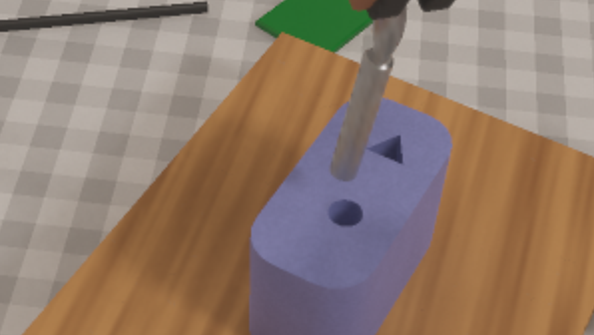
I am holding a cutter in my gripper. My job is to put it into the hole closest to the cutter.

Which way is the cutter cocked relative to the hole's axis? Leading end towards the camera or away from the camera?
Towards

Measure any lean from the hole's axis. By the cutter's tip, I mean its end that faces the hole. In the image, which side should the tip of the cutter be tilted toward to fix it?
Right

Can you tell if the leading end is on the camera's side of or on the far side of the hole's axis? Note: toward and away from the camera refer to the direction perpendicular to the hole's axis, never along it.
Far side

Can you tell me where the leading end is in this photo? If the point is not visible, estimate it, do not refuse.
[342, 172]

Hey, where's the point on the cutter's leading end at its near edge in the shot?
[342, 180]

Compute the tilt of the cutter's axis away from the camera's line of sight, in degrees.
45.0°

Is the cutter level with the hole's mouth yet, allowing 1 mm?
No

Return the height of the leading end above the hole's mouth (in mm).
8.0 mm

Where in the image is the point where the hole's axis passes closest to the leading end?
[349, 182]

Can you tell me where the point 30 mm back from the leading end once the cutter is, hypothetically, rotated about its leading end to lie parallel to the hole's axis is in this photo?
[358, 37]

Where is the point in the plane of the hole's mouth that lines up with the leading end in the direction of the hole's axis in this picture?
[339, 203]
